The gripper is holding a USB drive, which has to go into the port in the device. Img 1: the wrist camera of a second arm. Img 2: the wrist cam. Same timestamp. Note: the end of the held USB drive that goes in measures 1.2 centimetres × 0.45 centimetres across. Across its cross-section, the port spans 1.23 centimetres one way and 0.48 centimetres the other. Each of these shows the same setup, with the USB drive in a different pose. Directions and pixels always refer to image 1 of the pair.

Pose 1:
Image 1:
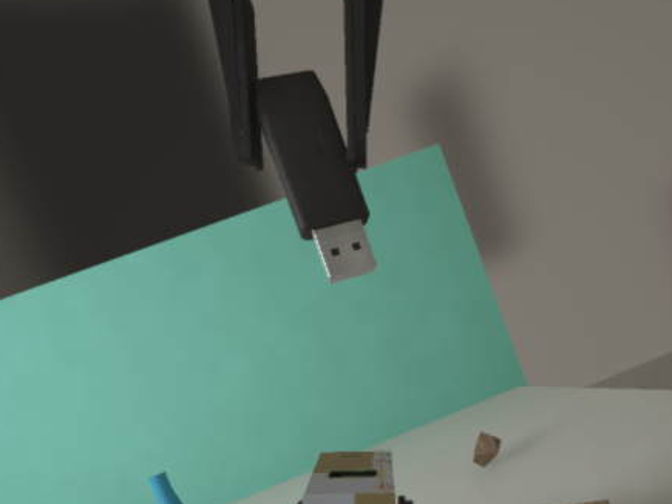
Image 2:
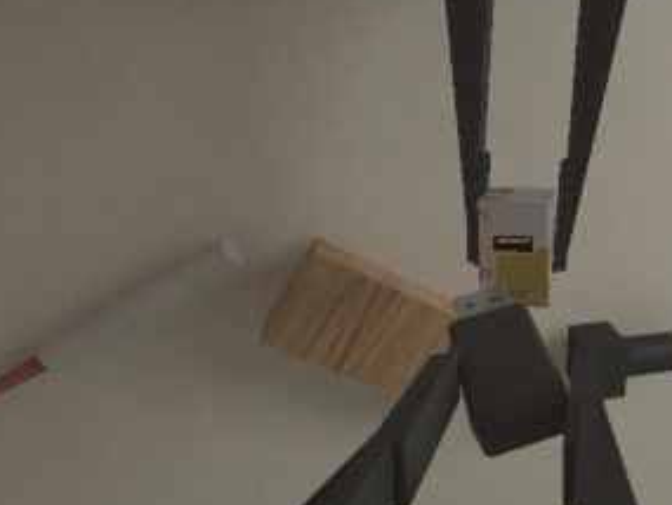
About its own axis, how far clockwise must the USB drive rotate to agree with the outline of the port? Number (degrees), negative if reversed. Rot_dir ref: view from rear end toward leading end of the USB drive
11
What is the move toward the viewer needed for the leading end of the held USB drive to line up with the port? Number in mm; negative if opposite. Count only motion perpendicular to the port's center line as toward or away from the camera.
1.9
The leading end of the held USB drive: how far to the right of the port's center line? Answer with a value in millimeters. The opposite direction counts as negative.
1.2

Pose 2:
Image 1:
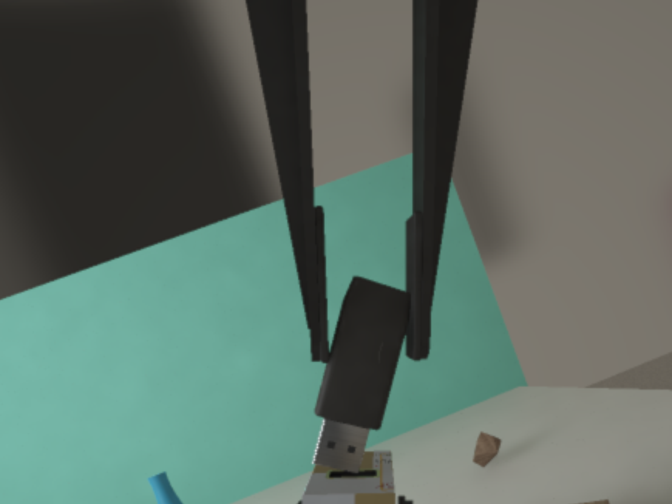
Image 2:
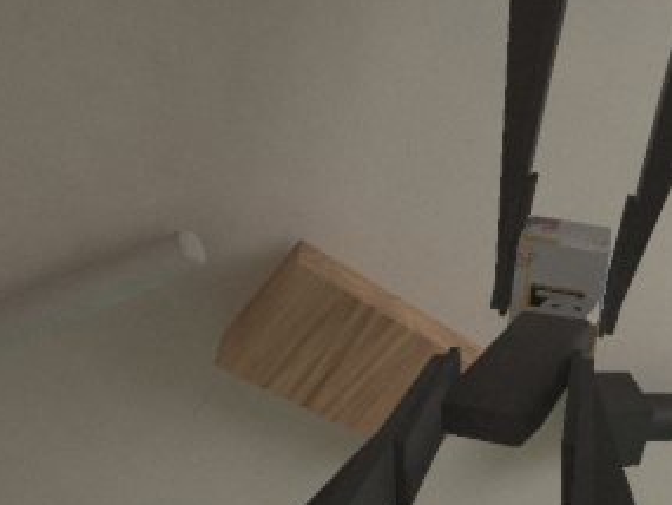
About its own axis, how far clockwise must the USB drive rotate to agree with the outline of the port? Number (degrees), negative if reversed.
8
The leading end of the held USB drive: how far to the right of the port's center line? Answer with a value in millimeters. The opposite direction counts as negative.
-4.5

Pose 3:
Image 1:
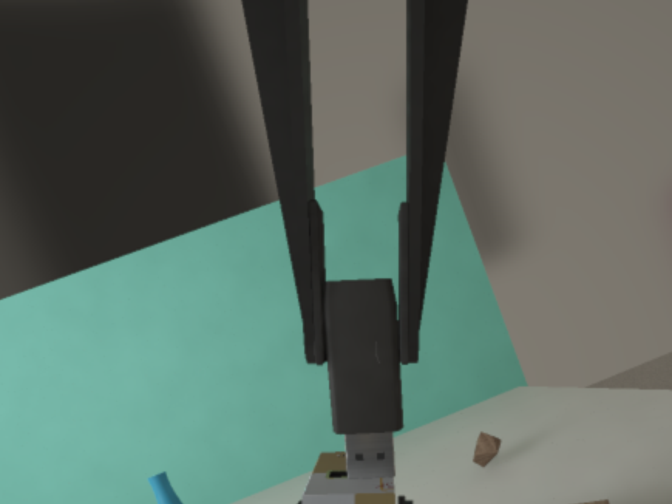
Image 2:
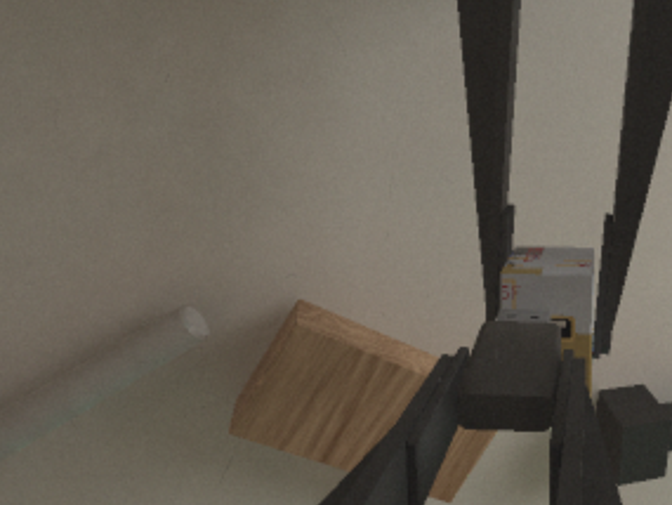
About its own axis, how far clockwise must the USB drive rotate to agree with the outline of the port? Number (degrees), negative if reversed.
-2
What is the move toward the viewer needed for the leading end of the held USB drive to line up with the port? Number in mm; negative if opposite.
-2.7
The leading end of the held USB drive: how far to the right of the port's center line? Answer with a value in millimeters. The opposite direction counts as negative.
4.8

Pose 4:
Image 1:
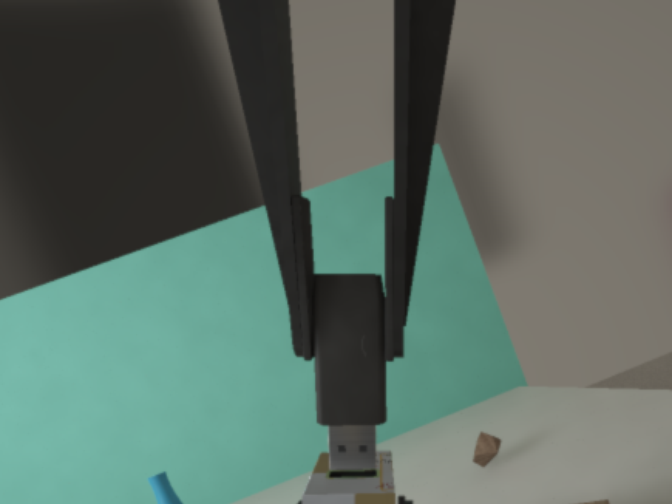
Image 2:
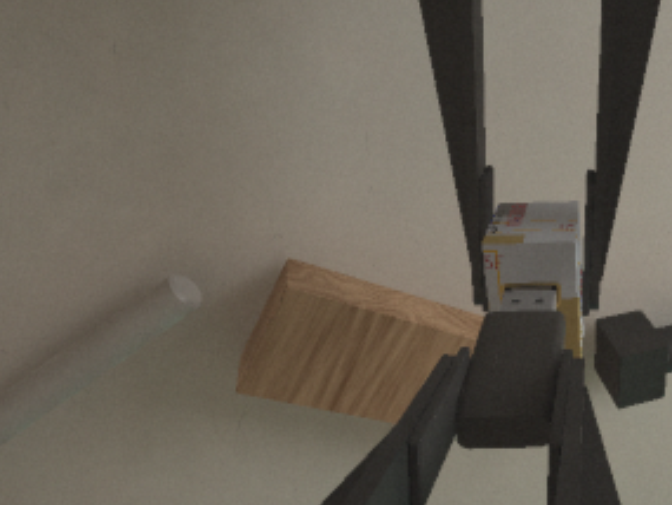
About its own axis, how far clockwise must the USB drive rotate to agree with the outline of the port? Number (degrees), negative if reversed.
0
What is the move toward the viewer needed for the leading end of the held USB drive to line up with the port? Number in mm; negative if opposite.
0.0
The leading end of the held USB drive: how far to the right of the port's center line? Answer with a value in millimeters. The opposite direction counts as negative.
0.1

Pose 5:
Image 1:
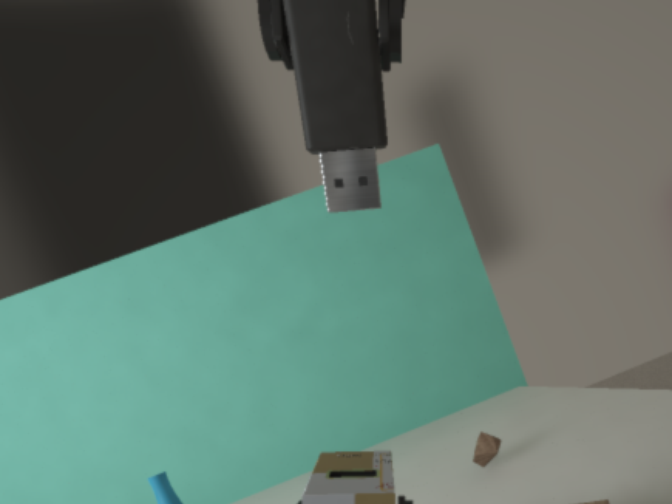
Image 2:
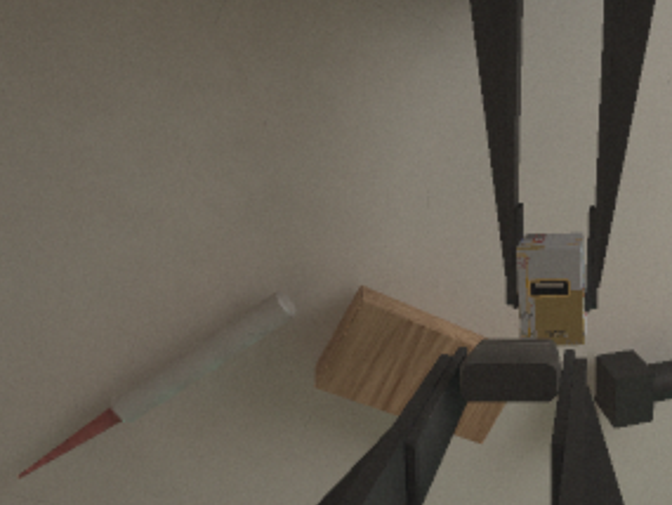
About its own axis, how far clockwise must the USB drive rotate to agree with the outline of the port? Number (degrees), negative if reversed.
-3
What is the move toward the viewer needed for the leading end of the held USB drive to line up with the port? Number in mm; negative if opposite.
-2.4
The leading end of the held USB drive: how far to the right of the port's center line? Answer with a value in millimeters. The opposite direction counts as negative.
2.0

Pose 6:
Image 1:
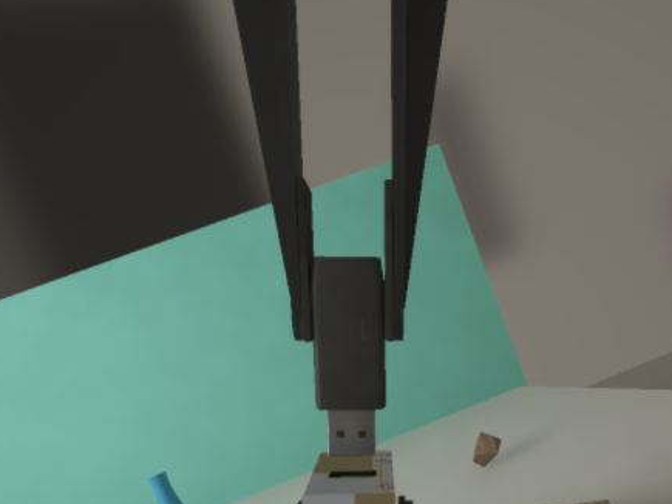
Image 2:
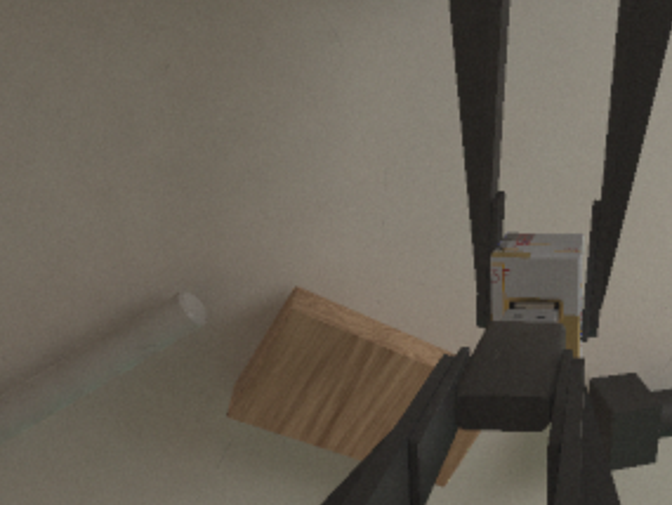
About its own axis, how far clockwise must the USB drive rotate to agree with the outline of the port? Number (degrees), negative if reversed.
0
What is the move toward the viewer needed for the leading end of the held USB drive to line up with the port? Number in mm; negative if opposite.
0.0
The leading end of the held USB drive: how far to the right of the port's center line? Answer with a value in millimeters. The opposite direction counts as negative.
0.0
